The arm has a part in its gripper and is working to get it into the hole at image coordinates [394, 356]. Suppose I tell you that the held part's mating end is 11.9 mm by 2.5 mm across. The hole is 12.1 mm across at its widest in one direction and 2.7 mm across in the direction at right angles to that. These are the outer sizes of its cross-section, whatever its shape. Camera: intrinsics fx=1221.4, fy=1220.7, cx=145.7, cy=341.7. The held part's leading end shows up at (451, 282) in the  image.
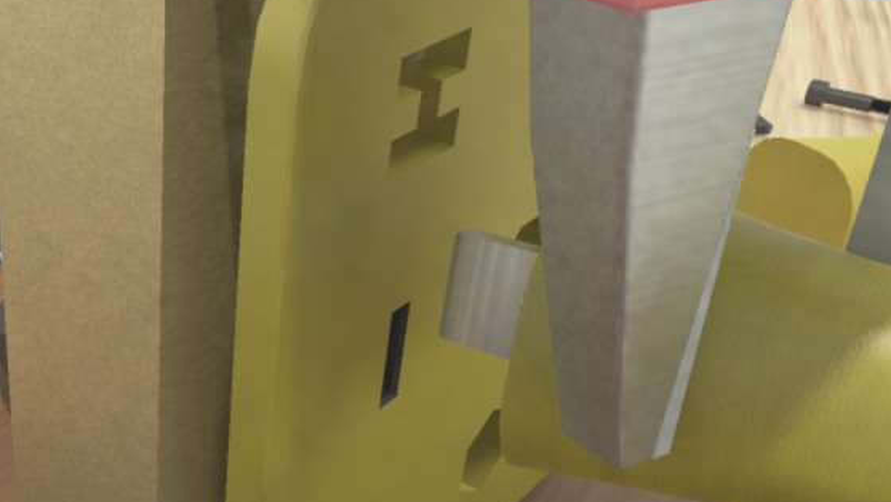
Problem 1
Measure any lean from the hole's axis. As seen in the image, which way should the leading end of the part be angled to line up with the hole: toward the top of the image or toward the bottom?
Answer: top

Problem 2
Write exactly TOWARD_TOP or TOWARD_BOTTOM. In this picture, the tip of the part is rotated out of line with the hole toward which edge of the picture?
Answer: TOWARD_BOTTOM

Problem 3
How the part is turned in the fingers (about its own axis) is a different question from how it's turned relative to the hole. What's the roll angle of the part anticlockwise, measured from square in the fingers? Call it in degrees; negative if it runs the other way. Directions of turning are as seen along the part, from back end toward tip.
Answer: -7.0

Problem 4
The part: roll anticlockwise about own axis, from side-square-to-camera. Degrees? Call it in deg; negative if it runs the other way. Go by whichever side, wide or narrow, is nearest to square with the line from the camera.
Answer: 20.3

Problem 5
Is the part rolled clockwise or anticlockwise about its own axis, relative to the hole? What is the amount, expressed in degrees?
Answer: 9.0° clockwise

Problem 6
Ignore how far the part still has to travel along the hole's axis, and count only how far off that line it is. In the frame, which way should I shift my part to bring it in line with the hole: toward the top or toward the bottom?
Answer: bottom

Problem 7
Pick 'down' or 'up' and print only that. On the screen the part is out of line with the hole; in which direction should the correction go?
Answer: down

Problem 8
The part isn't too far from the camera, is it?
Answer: No, it isn't.

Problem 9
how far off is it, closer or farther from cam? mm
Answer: closer, 8.2 mm

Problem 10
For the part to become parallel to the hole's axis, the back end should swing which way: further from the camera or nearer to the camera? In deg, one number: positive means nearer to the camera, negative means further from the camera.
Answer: 1.7

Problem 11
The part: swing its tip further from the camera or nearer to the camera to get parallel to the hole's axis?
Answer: further
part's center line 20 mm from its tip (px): (640, 338)
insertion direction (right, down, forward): [-0.73, -0.37, 0.57]
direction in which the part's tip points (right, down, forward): [-0.78, -0.30, 0.55]
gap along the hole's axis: 6.2 mm
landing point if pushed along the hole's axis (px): (401, 262)
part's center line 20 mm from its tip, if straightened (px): (633, 352)
